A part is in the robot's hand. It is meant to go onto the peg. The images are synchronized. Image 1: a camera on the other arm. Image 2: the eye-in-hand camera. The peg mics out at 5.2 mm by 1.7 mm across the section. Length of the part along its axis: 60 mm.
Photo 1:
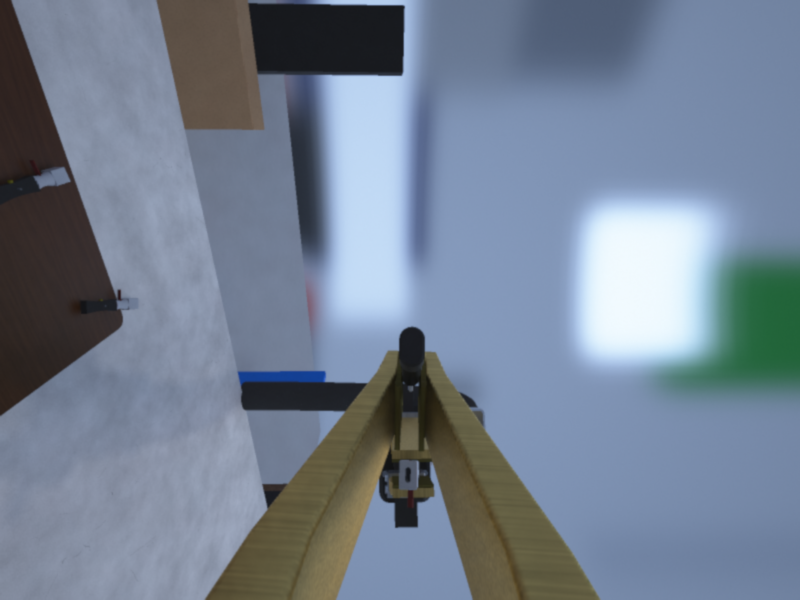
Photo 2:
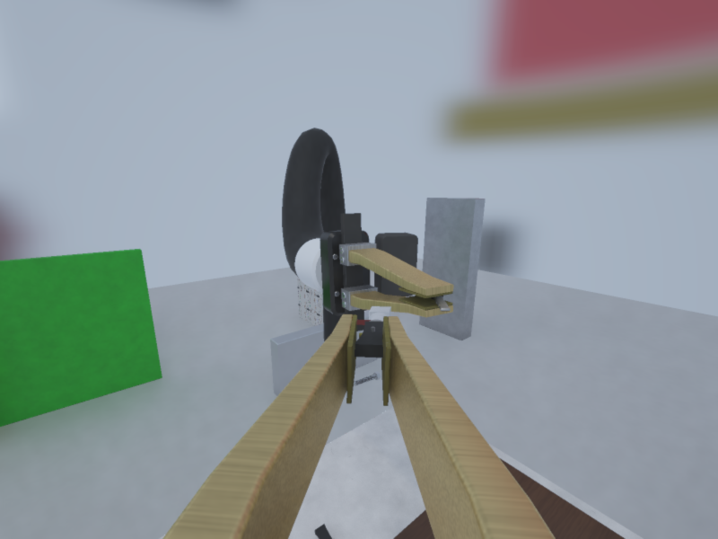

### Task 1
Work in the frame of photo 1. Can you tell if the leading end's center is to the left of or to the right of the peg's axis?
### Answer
Left
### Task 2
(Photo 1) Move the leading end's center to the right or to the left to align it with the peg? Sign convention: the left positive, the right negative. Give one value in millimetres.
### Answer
-1.8
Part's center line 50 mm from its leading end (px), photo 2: (371, 342)
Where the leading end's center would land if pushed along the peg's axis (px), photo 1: (407, 476)
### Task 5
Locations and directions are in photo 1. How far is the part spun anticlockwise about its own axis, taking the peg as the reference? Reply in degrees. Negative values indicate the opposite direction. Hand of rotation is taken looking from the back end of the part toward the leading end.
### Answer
0
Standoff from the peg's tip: 3.8 mm
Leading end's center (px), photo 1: (408, 474)
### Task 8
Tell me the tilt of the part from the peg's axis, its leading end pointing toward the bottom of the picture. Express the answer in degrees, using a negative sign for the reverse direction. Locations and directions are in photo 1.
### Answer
-3
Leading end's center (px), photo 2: (381, 312)
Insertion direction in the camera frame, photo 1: [-0.05, -0.32, -0.95]
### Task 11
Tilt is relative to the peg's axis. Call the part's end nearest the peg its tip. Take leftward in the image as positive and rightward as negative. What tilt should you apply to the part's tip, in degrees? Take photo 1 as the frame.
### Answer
-3°
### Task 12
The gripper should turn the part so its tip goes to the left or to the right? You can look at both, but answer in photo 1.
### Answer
So the tip goes to the right.
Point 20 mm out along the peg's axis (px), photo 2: (452, 321)
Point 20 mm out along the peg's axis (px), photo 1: (410, 390)
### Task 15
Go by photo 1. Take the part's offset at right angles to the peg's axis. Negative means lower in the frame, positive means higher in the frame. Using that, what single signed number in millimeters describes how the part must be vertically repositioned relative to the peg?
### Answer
+34.3 mm
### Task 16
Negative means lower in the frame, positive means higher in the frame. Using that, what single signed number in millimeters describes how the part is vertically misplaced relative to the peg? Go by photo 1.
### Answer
-34.3 mm
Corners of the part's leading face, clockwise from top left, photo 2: (371, 306), (390, 306), (391, 319), (371, 318)
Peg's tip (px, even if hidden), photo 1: (410, 385)
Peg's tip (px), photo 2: (445, 310)
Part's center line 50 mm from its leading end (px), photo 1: (414, 470)
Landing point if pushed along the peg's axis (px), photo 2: (381, 310)
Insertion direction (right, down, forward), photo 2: [0.12, -0.19, 0.98]
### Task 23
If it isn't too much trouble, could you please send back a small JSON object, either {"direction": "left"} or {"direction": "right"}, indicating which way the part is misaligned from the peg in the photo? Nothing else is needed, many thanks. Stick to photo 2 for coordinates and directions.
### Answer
{"direction": "left"}
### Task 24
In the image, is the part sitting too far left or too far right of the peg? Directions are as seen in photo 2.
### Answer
Left
